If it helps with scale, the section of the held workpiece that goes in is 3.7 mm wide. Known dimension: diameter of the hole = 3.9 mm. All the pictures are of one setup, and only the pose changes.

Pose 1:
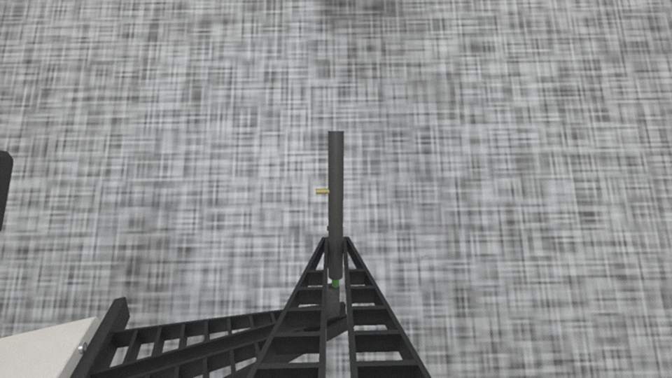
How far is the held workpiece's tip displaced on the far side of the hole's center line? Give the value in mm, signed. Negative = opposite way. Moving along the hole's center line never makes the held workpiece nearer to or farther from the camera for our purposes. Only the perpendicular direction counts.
-4
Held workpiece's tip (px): [335, 285]
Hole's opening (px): [331, 286]

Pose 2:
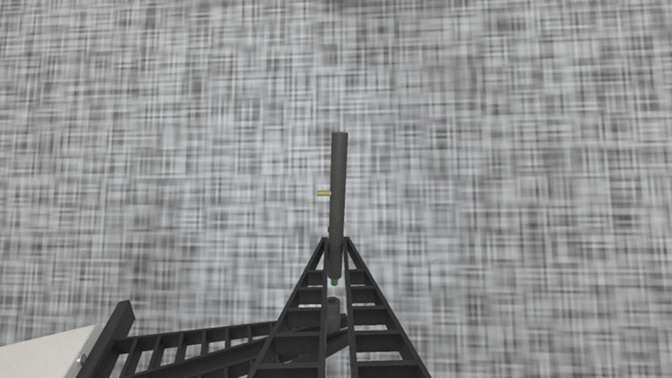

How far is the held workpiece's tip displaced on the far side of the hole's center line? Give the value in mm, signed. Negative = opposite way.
8
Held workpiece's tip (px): [334, 284]
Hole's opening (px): [331, 301]

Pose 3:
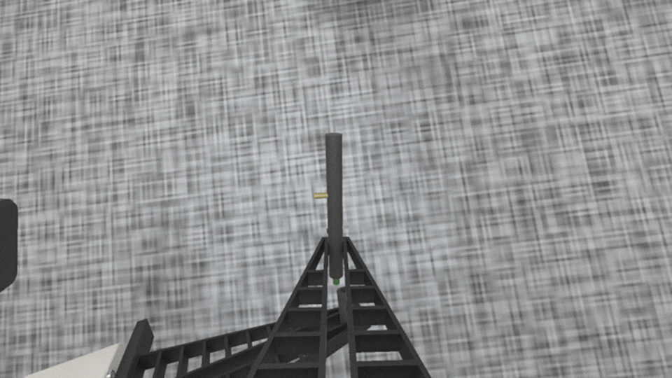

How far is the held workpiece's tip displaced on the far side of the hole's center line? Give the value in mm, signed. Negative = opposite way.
0
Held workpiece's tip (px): [336, 283]
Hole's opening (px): [344, 290]

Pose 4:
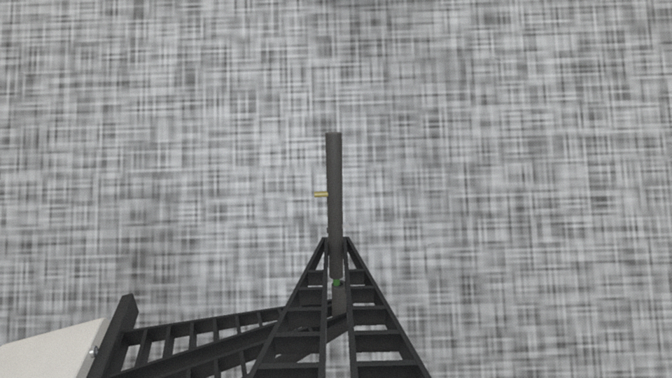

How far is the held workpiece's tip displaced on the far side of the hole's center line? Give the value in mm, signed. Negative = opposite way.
0
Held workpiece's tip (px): [336, 283]
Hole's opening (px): [339, 284]

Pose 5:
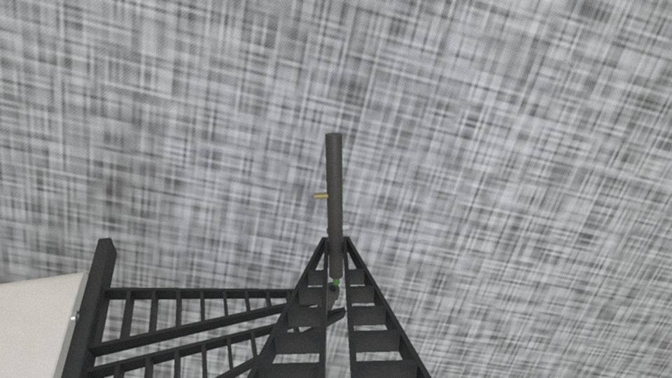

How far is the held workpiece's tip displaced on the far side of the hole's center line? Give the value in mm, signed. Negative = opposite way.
2
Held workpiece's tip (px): [336, 283]
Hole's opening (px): [332, 288]
